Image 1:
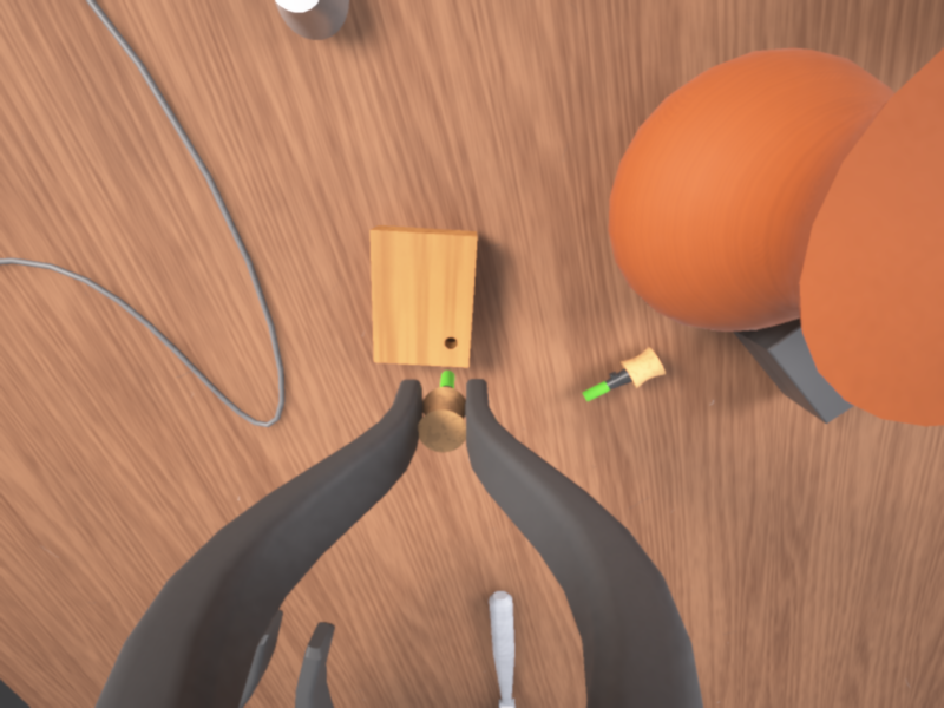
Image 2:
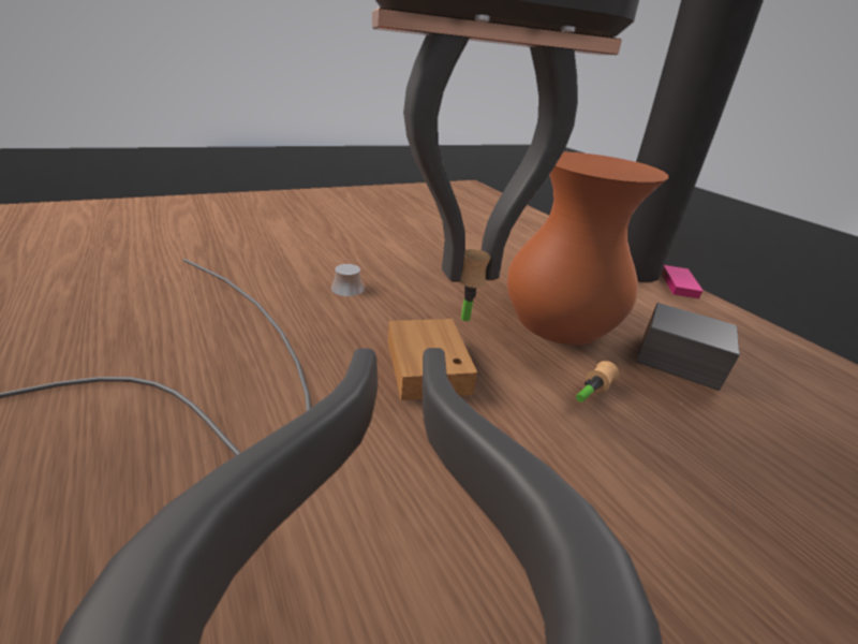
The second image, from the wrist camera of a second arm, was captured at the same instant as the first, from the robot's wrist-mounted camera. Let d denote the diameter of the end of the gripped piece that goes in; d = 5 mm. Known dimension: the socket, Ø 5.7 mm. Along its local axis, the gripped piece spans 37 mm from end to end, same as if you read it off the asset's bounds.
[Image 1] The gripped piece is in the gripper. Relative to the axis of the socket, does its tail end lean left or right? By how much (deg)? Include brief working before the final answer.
Tip at (448, 376)
30 mm back along its center line: (443, 419)
If it were straight, that would be at (443, 419)
The difference has a component of 0.1 px right
At about 3.27 px/mm, that's 0.1 / 3.27 = 0.0 mm
Its tail end leans asin(0.0 / 30) = 0° that way
Final answer: 0°
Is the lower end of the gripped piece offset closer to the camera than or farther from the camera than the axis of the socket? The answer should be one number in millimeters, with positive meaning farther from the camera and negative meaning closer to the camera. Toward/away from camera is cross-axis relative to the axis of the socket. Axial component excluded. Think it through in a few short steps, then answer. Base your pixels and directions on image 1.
Image 1: tip at (448, 376), socket at (451, 343)
Image 2: tip at (465, 319), socket at (457, 361)
Let g be the gap along the axis, d the offset away from image 1's camera, and s the offset to the right in image 1
s ≈ 0.2 mm
In image 1 it looks 12.2 mm out along the axis: 0.37 g + 0.93 d = 12.2
In image 2 it looks 22.8 mm out along the axis: 0.81 g - 0.56 d + 0.17 s = 22.8
Solving: g = 29.2 mm, d = 1.5 mm
Final answer: 1.5
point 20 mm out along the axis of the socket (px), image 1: (449, 362)
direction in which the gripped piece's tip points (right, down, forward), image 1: [-0.01, -0.39, 0.92]
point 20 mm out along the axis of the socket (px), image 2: (462, 332)
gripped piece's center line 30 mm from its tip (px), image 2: (473, 267)
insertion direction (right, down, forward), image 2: [-0.09, 0.85, 0.52]
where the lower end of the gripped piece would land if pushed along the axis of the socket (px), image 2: (458, 362)
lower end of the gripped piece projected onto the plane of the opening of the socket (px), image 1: (451, 346)
